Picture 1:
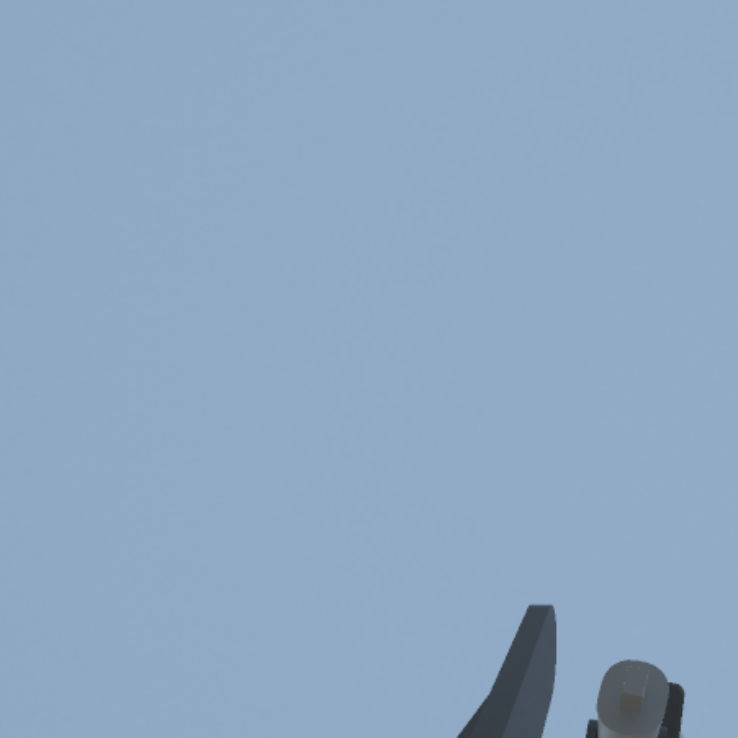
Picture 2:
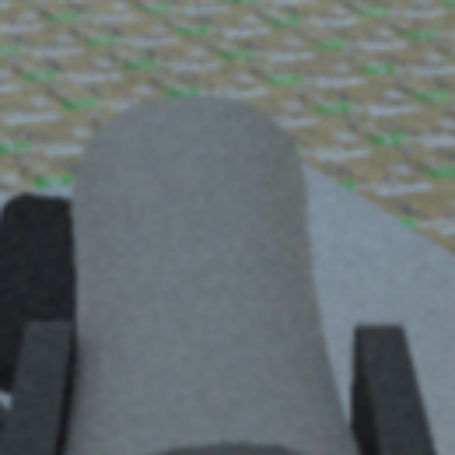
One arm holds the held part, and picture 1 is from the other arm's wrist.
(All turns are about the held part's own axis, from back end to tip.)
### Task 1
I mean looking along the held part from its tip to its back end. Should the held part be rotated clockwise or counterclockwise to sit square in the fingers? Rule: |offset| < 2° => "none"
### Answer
Counterclockwise
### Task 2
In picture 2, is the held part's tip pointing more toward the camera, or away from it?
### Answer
Away
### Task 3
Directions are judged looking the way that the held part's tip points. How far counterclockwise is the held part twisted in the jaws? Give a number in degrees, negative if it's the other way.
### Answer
5.4
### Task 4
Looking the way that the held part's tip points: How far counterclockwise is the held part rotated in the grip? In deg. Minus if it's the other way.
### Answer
5.4
